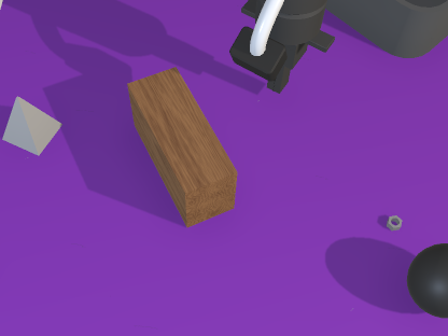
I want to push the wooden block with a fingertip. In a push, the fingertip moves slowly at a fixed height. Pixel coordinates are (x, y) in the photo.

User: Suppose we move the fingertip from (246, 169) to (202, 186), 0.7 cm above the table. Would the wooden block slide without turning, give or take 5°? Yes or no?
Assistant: No
